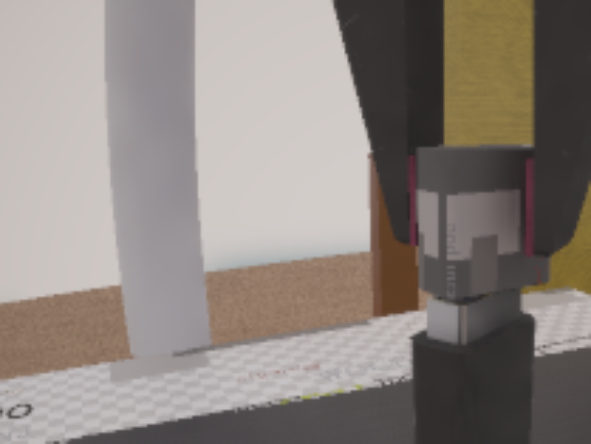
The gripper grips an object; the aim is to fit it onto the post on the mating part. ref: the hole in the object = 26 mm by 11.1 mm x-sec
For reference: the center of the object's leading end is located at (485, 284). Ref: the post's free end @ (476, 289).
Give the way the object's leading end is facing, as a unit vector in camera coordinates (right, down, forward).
[0.00, 0.95, 0.31]

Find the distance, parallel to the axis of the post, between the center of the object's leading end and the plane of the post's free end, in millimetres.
2.1 mm

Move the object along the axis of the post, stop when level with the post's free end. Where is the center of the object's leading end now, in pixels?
(485, 293)

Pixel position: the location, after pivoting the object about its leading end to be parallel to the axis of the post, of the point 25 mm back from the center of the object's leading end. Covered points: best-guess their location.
(486, 167)

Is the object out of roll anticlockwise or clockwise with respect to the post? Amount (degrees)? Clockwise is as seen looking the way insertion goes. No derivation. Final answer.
Clockwise, 21°

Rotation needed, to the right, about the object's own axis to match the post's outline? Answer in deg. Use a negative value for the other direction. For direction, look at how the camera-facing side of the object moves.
21

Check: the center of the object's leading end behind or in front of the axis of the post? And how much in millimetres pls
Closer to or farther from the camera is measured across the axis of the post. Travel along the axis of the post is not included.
Can't tell exactly from this view: probably between 12.0 mm in front and 1.0 mm in front. A closer look or another angle would help.

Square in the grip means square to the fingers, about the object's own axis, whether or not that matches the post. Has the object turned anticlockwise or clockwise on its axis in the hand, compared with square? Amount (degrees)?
Clockwise, 31°
